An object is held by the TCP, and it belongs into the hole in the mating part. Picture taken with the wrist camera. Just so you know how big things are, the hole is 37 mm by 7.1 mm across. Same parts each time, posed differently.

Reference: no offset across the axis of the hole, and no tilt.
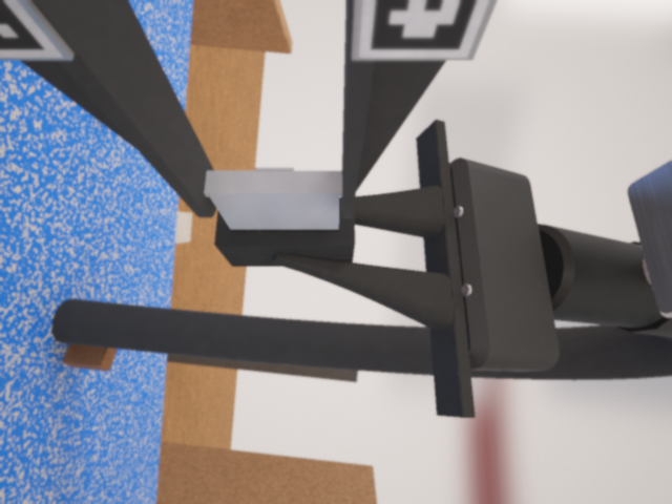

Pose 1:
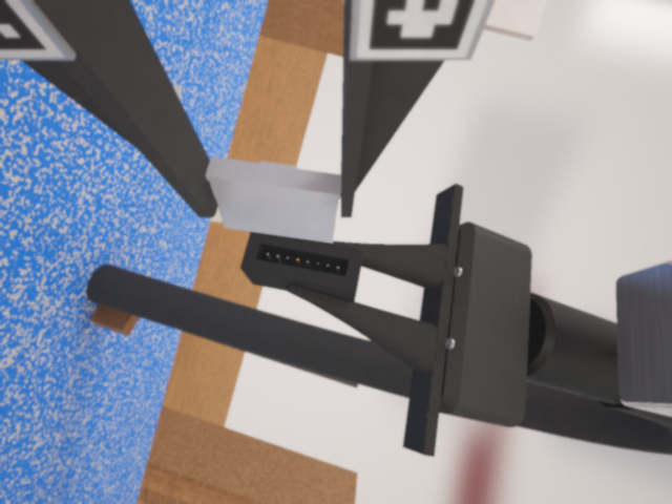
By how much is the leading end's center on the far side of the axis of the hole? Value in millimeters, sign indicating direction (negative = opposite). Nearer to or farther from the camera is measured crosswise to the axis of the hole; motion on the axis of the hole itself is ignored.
3.3

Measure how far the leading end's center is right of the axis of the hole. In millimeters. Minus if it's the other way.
-4.4

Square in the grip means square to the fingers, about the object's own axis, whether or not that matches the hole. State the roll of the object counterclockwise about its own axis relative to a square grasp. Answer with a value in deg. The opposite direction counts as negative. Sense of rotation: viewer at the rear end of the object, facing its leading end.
-7

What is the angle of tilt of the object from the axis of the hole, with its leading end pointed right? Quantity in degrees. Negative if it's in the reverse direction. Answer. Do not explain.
-6

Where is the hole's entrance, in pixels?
(302, 259)

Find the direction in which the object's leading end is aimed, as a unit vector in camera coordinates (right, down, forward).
[-0.06, 0.49, 0.87]

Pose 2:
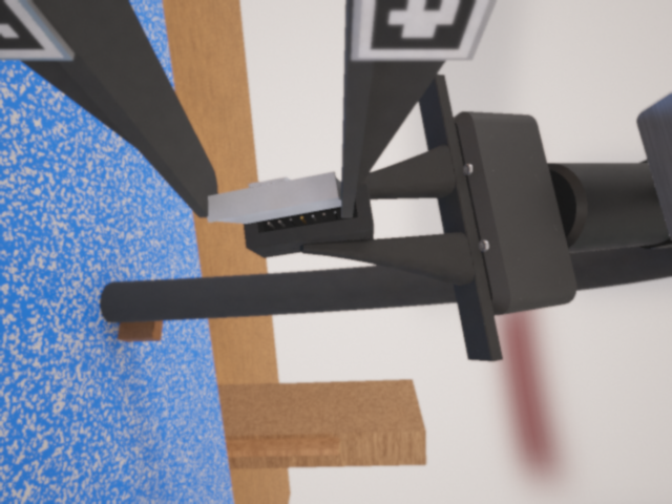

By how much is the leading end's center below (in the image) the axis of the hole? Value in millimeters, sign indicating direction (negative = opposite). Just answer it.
-1.3

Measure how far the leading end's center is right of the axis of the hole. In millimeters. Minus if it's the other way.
-2.6

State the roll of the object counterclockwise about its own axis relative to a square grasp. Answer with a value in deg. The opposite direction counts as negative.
10

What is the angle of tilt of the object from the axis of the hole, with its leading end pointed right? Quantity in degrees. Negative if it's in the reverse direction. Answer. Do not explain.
5

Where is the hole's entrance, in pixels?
(306, 215)

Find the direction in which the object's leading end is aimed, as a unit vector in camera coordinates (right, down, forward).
[0.16, -0.03, 0.99]

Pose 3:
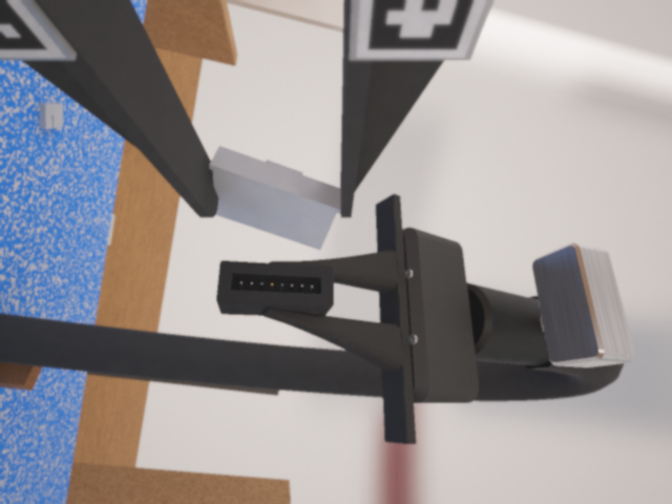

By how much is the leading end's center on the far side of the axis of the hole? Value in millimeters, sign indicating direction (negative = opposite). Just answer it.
9.4

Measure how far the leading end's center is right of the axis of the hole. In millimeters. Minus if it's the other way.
-5.3

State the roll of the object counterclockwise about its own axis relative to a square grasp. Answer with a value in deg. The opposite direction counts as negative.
-14

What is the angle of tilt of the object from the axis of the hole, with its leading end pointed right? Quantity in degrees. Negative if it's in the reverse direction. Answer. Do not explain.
-2

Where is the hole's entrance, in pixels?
(277, 283)

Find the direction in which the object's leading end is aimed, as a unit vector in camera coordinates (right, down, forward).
[-0.22, 0.43, 0.87]

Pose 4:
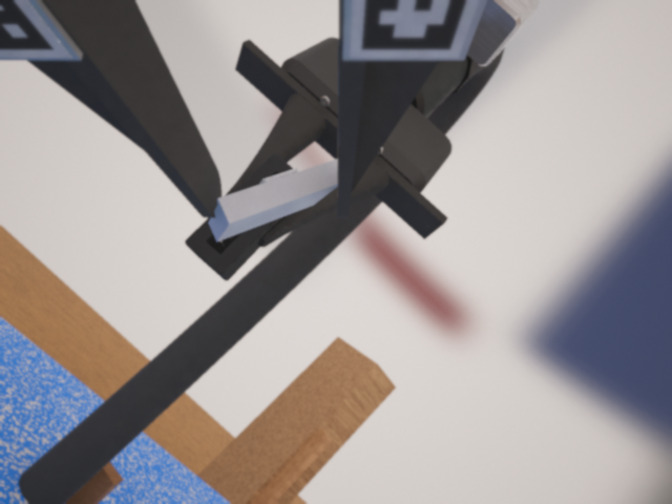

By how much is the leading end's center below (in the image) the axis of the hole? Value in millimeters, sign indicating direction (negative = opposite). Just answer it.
3.8

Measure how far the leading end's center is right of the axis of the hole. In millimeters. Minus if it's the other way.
5.3

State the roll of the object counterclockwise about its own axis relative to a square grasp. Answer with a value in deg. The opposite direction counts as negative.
27

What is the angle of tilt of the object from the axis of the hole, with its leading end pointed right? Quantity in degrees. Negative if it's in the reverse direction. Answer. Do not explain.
-14

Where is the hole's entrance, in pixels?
(249, 211)

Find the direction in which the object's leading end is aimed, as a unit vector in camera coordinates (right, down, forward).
[-0.40, 0.17, 0.90]

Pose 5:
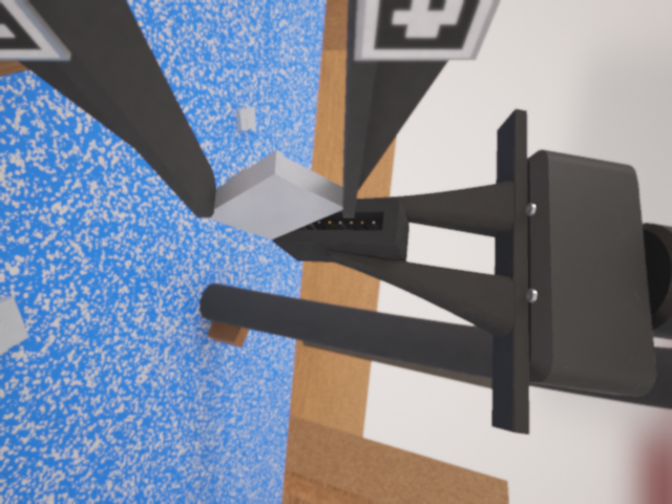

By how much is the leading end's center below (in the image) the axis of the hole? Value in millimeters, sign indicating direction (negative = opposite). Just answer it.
4.6

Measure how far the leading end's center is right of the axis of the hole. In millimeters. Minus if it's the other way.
-4.4

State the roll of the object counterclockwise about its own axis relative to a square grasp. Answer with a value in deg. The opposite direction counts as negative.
-1

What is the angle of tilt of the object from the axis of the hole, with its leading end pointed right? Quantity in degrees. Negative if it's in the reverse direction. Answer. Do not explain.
27

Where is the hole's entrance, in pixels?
(333, 220)

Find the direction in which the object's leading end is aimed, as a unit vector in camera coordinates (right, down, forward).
[0.70, 0.25, 0.67]

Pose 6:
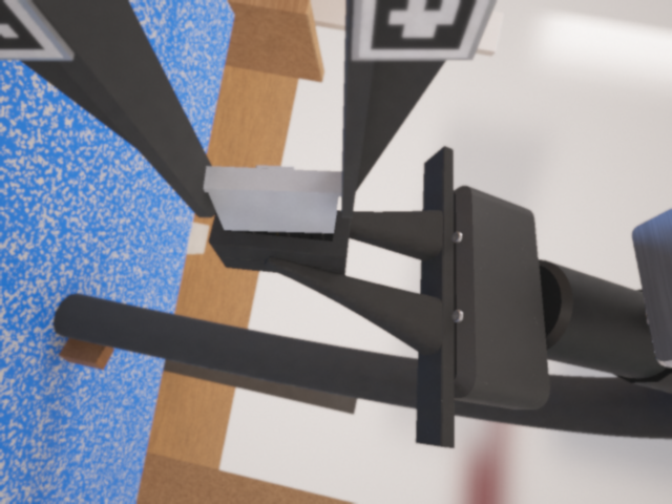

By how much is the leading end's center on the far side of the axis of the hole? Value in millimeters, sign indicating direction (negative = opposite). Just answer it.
0.0

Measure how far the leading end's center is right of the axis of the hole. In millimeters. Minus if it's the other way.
0.1

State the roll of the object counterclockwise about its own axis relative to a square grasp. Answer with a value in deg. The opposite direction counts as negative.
0

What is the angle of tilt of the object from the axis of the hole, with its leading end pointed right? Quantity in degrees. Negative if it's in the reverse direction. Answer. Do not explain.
-3

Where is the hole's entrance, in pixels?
(280, 226)

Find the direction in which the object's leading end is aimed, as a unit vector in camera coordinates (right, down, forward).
[-0.07, 0.38, 0.92]

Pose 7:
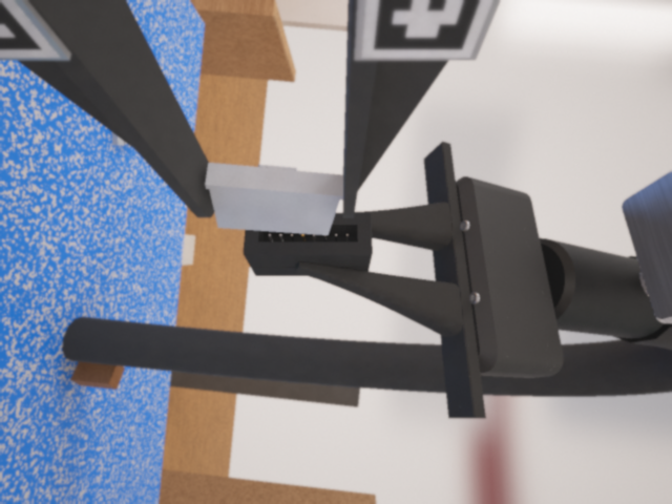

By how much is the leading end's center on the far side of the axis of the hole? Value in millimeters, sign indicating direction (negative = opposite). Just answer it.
-0.2

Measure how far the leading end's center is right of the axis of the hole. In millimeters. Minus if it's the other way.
-10.8

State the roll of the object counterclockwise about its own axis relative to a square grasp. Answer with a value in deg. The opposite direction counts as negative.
0

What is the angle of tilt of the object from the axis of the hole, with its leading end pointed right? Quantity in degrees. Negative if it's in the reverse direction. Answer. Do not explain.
-9

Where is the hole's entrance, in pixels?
(308, 233)

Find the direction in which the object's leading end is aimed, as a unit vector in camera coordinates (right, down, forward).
[-0.16, 0.38, 0.91]
